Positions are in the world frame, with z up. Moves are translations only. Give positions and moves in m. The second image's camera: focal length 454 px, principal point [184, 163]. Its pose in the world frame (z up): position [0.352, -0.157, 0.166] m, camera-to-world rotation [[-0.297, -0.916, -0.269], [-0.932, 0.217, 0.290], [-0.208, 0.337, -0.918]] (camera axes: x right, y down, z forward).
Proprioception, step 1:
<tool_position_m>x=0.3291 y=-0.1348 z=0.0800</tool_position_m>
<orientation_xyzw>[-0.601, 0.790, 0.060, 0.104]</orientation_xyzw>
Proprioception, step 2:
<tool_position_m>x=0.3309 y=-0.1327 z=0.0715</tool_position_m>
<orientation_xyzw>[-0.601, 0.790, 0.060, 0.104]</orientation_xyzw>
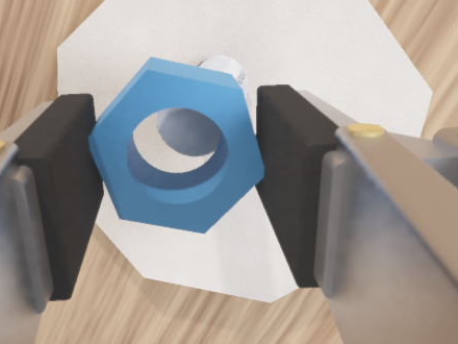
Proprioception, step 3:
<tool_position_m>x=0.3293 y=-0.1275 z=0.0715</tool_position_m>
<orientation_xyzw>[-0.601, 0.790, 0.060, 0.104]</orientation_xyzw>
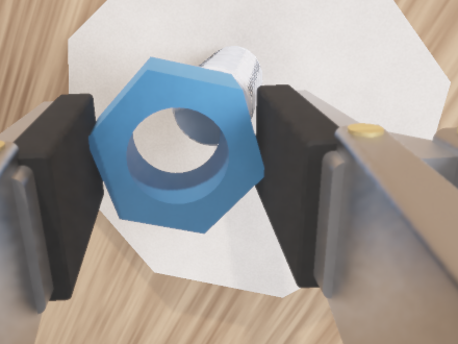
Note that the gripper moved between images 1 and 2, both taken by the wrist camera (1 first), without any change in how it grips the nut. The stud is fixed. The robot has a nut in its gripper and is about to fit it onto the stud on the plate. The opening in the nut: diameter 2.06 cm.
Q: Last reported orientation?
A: [-0.601, 0.790, 0.060, 0.104]

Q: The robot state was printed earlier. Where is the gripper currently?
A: x=0.3293 y=-0.1275 z=0.0715

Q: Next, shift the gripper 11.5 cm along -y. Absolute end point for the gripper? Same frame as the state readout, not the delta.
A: x=0.3293 y=-0.2425 z=0.0715
